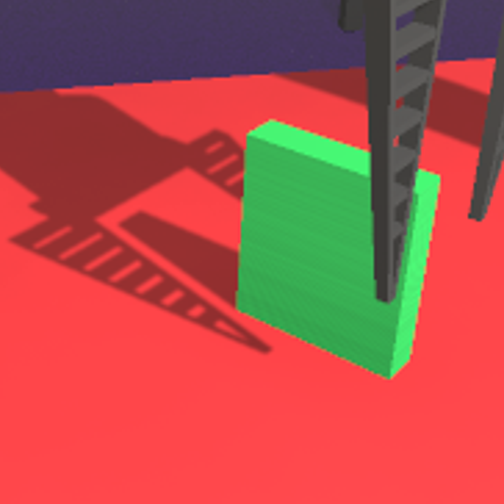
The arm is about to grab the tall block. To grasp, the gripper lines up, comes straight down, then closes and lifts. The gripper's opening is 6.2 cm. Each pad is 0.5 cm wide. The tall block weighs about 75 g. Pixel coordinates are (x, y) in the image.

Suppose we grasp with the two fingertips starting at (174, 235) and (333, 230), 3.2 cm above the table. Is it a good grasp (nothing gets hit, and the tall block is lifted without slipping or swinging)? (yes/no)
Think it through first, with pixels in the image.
Way in: clear.
The fingers overlap it by 4.5 cm from their tips.
They meet a corner or a slope.
That's too steep for friction to hold.
Answer: no
